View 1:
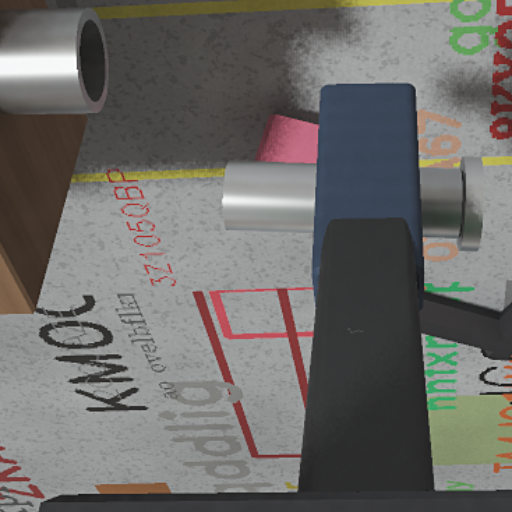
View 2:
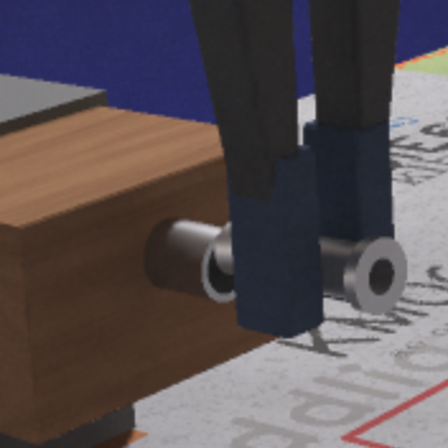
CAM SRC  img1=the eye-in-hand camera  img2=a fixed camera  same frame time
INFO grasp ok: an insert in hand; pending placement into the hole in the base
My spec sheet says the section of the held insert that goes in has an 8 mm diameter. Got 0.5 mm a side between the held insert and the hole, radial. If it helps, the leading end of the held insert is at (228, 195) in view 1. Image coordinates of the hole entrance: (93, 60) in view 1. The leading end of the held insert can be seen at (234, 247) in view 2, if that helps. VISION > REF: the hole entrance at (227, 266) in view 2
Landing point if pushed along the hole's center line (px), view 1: (106, 197)
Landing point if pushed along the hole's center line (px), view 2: (165, 232)
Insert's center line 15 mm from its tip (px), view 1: (359, 200)
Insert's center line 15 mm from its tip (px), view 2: (309, 262)
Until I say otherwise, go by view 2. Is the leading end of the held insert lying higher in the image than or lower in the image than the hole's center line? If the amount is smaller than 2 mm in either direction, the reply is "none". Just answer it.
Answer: Higher
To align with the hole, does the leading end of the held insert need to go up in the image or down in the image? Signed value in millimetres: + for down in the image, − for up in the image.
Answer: 3
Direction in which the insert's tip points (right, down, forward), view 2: [-0.69, -0.15, 0.71]
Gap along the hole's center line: 14 mm
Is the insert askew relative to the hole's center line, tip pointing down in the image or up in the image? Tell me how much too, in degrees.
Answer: 1° down
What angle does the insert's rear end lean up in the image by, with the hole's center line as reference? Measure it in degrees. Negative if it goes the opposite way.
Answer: 1
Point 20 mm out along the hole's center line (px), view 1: (274, 57)
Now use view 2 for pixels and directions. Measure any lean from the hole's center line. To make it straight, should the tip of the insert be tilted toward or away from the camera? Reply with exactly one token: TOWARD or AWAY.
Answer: TOWARD
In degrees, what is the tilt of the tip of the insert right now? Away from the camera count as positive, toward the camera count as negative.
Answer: +3°
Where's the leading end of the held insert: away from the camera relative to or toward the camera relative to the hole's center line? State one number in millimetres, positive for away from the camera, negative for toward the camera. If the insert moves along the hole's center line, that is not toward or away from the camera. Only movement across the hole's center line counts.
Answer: -15
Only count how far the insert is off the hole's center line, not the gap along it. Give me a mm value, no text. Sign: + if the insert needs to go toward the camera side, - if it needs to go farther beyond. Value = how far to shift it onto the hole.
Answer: -15
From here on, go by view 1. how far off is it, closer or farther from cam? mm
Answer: farther, 3 mm
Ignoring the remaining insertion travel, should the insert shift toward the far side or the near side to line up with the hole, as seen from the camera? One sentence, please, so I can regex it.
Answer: It should shift toward the near side.
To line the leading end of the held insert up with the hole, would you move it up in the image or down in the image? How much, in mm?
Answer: 15 mm up
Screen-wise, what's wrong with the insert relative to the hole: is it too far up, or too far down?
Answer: It's too far down on the screen.
